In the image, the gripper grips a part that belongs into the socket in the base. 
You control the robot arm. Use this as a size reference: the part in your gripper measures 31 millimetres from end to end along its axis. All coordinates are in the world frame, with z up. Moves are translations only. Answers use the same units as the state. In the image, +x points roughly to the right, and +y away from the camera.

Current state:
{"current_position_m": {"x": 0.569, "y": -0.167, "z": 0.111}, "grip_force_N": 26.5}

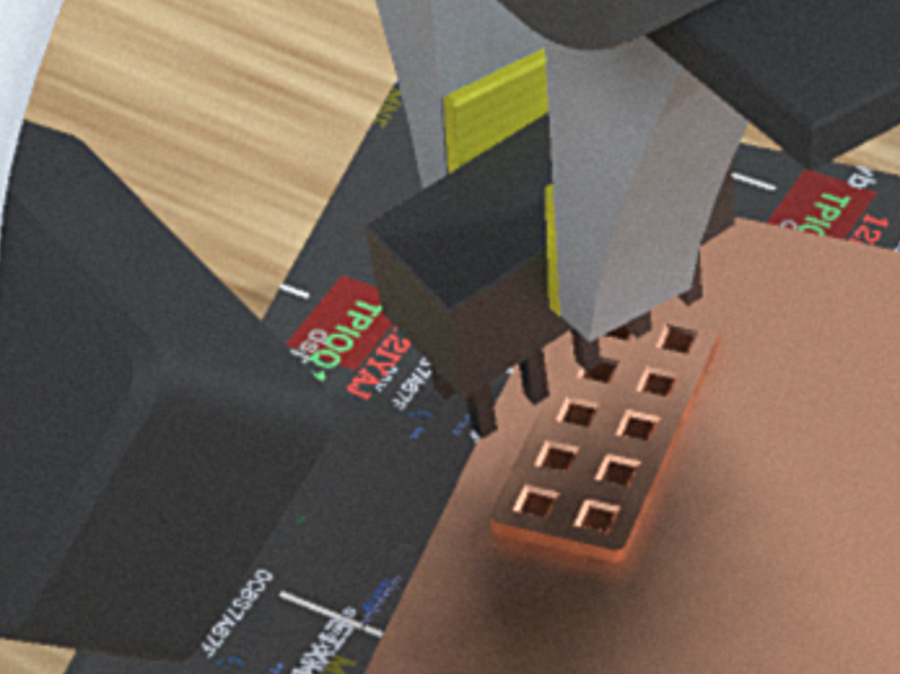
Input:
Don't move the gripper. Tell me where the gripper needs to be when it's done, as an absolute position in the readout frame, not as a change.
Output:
{"x": 0.569, "y": -0.167, "z": 0.111}

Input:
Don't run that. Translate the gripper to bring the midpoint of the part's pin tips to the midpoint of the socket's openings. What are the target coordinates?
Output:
{"x": 0.574, "y": -0.171, "z": 0.102}

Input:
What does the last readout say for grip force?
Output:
26.5 N
